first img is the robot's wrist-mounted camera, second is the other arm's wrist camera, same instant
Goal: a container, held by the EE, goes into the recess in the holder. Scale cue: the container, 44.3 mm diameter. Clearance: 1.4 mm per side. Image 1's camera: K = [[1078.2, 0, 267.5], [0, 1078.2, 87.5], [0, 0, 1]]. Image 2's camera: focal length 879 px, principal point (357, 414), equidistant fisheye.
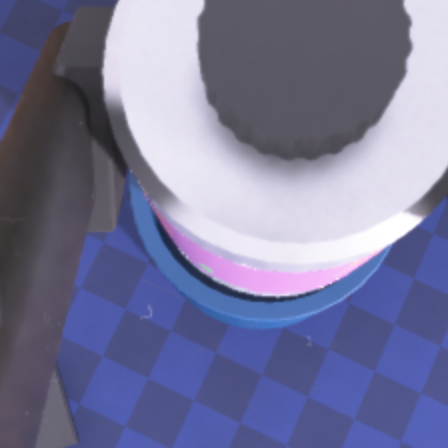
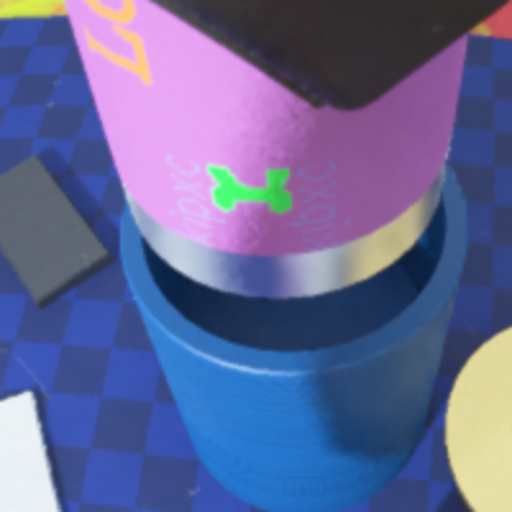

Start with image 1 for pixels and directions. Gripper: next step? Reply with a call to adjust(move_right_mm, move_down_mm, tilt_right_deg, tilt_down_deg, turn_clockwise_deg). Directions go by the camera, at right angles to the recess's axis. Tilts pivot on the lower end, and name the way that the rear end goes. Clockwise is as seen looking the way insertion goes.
adjust(-0.9, -1.0, 0, 0, 0)
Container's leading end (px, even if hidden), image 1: (275, 174)
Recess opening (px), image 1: (268, 179)
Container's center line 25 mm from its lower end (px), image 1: (280, 149)
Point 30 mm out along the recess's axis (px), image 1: (273, 151)
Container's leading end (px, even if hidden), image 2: (285, 170)
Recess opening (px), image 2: (293, 215)
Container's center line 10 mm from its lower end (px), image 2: (281, 123)
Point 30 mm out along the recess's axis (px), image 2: (284, 78)
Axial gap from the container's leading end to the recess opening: 12.6 mm
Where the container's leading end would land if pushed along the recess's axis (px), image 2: (288, 222)
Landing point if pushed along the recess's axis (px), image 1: (272, 184)
